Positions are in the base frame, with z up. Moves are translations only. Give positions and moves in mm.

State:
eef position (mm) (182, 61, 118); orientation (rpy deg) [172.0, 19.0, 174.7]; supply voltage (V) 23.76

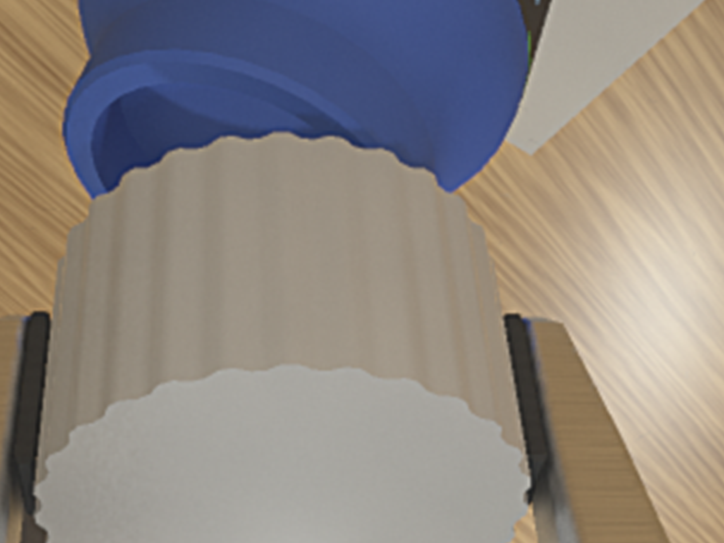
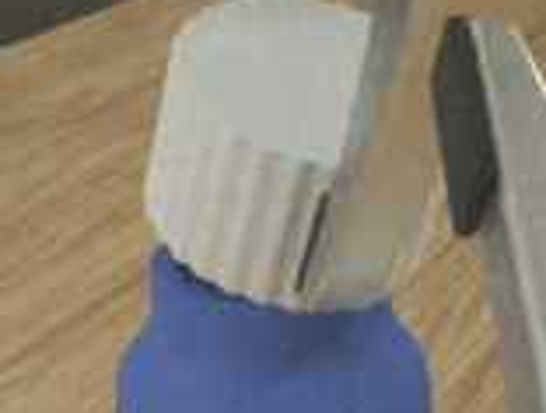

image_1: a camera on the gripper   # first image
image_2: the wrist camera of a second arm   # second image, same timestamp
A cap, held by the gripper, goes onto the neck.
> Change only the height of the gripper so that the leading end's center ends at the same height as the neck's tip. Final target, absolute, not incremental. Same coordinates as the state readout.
(182, 61, 106)
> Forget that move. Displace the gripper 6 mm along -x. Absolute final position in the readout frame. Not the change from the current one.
(176, 61, 118)
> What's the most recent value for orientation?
[172.0, 19.0, 174.7]
